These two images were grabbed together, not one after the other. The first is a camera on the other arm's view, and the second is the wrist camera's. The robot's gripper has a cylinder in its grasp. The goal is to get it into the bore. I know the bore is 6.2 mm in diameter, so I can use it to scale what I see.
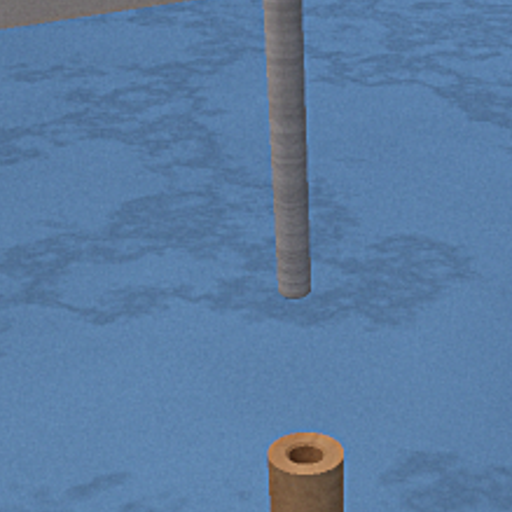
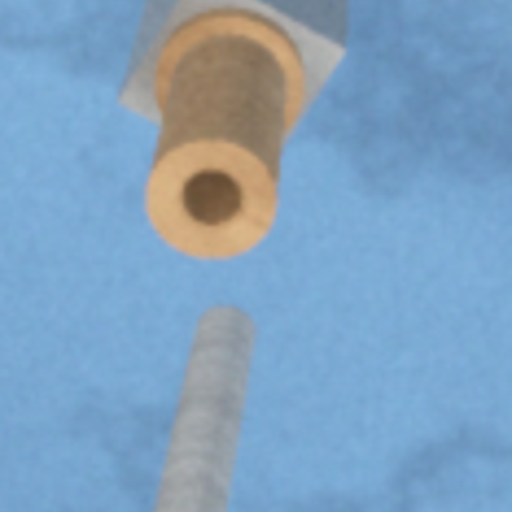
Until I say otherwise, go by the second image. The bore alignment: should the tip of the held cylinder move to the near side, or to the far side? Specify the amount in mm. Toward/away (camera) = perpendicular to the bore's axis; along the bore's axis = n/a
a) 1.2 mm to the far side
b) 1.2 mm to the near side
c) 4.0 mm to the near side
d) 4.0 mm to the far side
a

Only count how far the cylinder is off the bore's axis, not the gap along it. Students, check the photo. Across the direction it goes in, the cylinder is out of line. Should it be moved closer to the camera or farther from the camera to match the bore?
Farther

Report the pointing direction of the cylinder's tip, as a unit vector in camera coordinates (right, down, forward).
[0.09, -0.33, 0.94]

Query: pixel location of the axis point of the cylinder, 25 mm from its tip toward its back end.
(197, 478)

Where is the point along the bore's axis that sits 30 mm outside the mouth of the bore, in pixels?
(189, 342)

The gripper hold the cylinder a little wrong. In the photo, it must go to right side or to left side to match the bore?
Left side

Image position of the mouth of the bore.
(211, 200)

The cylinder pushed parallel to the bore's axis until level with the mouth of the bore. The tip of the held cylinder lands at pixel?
(242, 193)

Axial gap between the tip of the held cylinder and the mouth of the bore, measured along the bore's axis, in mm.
29.0 mm

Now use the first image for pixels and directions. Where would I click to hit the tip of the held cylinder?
(294, 292)

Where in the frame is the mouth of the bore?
(305, 452)

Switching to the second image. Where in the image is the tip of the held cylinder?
(226, 329)

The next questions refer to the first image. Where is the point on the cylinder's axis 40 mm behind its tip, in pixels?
(284, 31)

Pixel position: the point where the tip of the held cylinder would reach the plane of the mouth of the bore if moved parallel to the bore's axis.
(298, 443)
